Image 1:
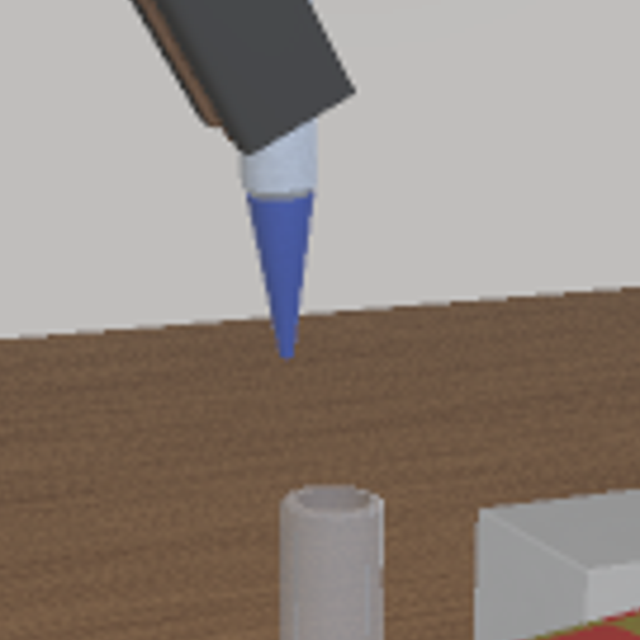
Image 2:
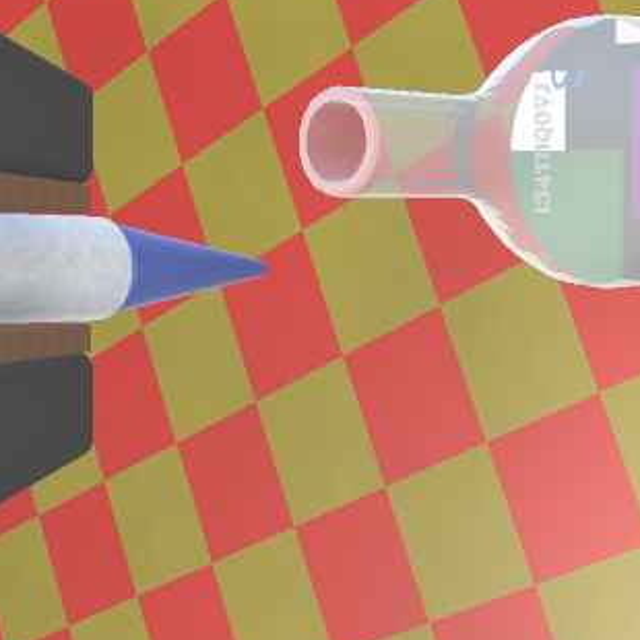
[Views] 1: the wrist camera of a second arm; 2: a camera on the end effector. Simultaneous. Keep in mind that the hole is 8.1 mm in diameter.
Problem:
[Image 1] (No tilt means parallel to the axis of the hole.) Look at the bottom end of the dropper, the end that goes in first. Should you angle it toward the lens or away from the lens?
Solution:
toward

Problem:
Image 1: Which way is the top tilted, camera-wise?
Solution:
Toward the camera.

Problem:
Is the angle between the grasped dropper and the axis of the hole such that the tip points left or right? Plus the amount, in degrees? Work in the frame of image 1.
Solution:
right, 2.6 deg

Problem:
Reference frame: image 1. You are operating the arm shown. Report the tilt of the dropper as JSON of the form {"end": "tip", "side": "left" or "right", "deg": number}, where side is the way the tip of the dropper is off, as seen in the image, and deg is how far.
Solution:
{"end": "tip", "side": "right", "deg": 2.6}

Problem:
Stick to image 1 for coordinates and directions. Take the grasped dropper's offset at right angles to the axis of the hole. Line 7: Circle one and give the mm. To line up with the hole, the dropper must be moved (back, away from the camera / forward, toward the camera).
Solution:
Forward, toward the camera, 11.0 mm

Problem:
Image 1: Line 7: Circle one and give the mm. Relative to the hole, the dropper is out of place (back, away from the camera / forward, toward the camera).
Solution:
Back, away from the camera, 11.0 mm
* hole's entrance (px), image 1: (333, 499)
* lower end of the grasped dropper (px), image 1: (286, 357)
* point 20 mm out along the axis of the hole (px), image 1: (336, 316)
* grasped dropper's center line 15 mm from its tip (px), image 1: (281, 224)
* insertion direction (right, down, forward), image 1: [0.00, 0.97, 0.25]
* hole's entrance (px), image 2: (335, 141)
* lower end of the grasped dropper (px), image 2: (259, 268)
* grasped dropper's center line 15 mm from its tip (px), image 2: (136, 268)
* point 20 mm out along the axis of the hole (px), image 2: (179, 135)
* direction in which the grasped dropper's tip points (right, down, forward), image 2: [0.59, 0.00, 0.81]
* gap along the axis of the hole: 1.31 cm
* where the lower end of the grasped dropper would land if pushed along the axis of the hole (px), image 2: (357, 263)
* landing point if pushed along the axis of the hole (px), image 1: (285, 469)

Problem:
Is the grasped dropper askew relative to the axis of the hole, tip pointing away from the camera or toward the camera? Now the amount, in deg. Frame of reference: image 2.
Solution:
away, 3.1 deg
